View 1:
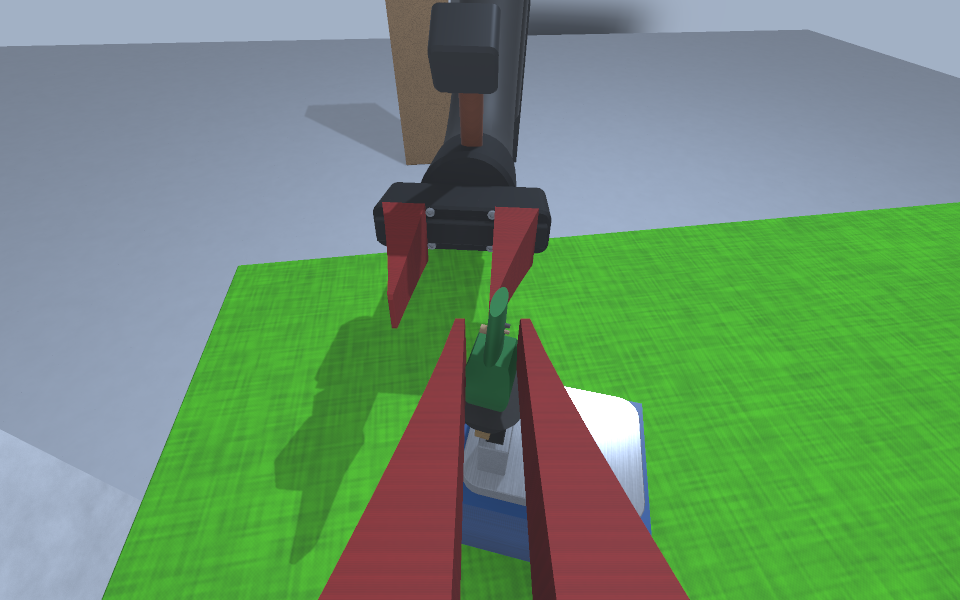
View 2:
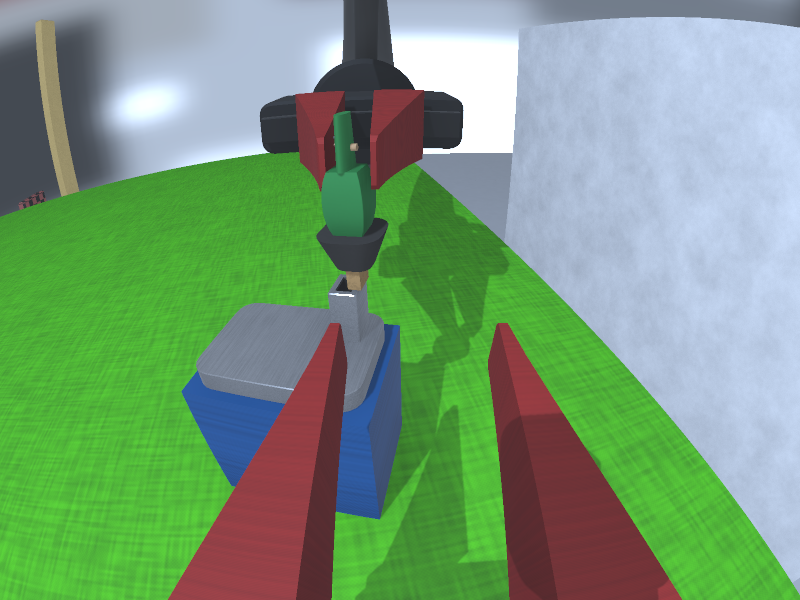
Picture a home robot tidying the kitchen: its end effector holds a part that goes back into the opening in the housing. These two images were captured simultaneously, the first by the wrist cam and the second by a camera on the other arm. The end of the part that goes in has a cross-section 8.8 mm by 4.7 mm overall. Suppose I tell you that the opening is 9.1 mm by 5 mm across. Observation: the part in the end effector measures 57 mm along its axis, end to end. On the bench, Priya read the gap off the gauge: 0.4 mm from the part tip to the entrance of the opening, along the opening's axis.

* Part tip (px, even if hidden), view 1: (485, 426)
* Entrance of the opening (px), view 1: (497, 428)
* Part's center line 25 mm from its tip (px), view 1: (489, 383)
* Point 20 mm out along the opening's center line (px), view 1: (500, 397)
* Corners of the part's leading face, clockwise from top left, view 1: (481, 413), (494, 417), (488, 440), (474, 436)
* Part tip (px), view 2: (358, 283)
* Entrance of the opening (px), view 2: (347, 284)
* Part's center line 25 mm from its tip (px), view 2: (351, 215)
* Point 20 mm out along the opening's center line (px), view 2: (342, 230)
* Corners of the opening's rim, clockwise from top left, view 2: (344, 277), (357, 278), (350, 291), (336, 290)
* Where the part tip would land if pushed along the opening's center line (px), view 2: (358, 284)
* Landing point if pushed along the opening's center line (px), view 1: (485, 427)

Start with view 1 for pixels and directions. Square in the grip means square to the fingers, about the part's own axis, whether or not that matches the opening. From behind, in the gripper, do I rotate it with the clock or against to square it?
against

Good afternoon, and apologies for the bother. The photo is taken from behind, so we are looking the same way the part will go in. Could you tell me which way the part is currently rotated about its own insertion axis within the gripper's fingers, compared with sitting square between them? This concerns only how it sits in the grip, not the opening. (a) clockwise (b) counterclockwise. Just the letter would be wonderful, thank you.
a

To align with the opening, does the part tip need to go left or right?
Right

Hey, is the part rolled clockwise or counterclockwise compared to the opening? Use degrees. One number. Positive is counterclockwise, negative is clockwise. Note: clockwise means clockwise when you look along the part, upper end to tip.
-3

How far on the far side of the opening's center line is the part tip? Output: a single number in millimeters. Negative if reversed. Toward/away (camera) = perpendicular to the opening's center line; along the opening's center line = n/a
0

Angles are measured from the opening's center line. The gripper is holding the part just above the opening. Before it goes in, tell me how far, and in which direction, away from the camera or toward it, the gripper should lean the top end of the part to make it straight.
2 degrees, toward the camera

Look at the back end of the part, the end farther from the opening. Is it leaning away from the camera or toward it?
Away

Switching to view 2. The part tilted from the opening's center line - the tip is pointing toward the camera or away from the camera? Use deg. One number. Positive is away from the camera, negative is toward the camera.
2

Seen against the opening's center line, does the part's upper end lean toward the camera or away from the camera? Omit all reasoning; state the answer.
Toward
